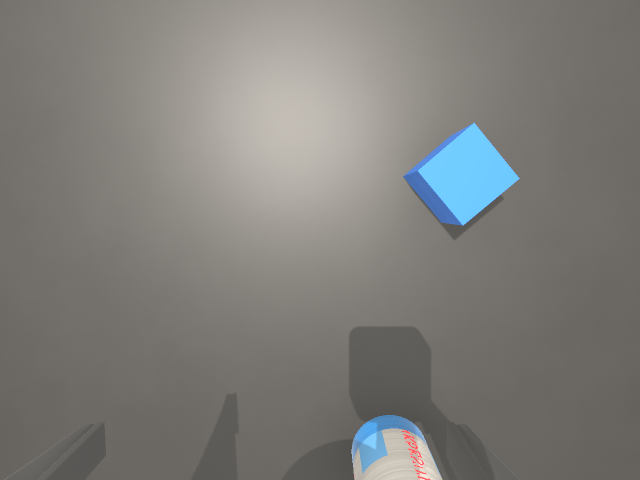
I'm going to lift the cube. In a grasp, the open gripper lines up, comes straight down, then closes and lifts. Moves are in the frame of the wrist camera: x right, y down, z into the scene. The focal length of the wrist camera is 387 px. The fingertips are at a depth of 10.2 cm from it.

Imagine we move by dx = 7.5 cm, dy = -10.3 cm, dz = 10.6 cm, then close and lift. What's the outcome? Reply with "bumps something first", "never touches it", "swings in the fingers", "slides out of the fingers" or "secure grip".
slides out of the fingers

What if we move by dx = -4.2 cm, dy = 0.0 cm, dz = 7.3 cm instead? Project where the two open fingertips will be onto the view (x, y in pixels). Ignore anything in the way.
[103, 355] and [301, 355]

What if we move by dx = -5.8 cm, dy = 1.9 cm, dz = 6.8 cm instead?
[60, 402] and [263, 402]

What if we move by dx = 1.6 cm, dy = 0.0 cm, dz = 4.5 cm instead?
[212, 377] and [448, 377]

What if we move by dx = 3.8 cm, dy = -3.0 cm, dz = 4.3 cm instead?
[270, 300] and [511, 300]
